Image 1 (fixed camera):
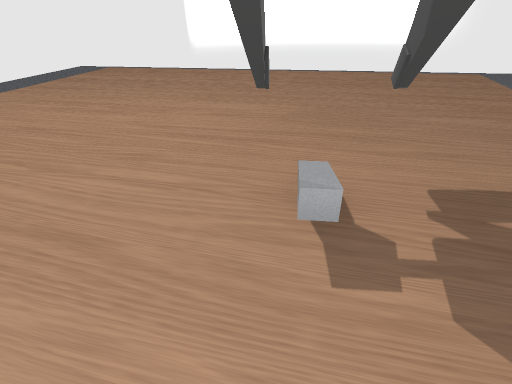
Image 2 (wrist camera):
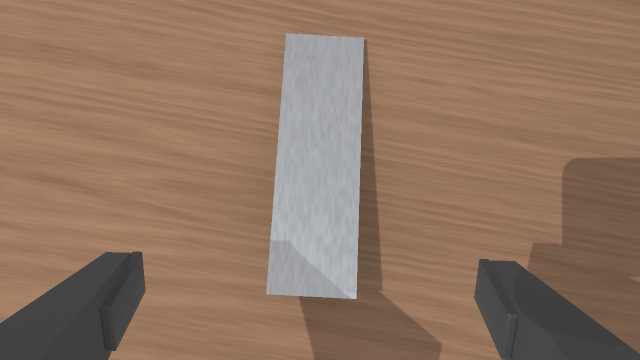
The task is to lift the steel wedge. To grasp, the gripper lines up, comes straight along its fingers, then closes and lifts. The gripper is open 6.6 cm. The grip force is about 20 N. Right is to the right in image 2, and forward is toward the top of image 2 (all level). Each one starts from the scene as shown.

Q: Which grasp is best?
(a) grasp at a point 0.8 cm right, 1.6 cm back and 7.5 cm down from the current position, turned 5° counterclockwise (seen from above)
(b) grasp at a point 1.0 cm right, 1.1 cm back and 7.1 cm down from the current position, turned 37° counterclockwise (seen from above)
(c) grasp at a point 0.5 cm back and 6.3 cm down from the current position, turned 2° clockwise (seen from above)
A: (c)

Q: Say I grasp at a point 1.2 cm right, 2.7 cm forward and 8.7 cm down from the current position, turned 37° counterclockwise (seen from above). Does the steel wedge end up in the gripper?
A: No

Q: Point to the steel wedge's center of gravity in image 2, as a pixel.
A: (316, 192)

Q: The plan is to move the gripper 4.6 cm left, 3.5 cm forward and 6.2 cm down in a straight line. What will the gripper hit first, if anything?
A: Nothing

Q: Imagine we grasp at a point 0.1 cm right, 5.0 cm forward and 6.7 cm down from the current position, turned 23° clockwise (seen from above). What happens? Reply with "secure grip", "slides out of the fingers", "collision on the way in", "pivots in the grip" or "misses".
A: misses

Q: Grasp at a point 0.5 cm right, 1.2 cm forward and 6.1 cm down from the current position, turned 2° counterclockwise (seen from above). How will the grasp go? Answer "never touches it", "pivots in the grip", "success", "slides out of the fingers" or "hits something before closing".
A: never touches it

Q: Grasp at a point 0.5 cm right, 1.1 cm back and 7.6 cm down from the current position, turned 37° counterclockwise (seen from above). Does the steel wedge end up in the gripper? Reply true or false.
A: false

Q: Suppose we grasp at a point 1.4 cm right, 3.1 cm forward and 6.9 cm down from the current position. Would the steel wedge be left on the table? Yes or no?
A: Yes

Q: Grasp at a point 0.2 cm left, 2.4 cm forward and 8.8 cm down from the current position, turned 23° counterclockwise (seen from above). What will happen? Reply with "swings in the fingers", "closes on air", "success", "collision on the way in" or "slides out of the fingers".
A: collision on the way in
